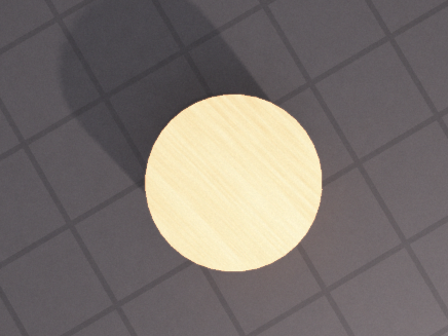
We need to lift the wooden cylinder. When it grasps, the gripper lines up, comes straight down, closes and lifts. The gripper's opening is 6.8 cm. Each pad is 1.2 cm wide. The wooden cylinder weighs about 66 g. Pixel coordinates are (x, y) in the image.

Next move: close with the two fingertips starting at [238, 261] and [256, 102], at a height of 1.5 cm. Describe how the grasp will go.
A finger hits the wooden cylinder on the way in.
